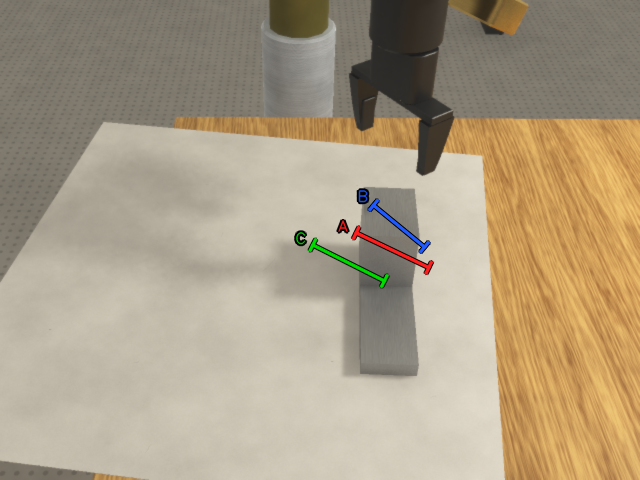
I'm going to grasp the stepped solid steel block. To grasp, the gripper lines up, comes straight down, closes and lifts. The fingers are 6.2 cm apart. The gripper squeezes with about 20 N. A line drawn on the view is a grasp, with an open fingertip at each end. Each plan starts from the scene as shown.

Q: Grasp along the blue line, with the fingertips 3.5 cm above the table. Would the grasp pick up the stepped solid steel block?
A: No.

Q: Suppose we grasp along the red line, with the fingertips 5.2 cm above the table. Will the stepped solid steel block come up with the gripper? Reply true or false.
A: false
